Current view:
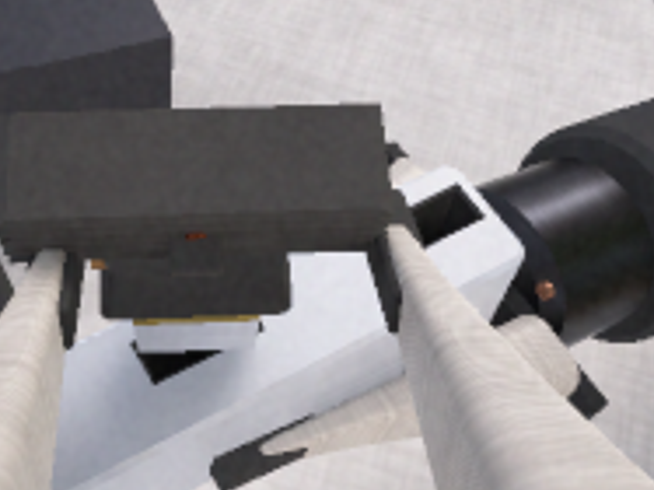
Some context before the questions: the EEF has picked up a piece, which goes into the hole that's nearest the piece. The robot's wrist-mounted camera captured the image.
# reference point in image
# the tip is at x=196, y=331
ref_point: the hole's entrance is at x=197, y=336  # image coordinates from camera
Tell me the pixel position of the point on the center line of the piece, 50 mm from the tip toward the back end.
x=194, y=234

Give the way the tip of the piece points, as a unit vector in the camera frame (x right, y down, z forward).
[-0.03, 0.35, 0.94]

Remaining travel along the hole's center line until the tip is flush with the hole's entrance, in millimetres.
2 mm

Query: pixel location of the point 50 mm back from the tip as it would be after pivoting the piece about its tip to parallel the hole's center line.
x=186, y=200

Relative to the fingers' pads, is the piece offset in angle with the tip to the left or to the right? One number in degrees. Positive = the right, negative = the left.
-1

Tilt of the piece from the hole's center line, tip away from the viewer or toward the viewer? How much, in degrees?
Away, 8 degrees

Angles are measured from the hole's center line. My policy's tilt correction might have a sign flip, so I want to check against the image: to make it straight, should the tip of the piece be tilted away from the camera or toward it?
The tip should be tilted toward the camera.

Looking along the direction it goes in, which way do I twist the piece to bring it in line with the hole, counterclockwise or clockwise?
Twist it 26° counterclockwise.

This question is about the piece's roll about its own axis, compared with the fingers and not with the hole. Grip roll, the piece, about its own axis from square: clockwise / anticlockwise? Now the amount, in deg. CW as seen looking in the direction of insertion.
0 degrees
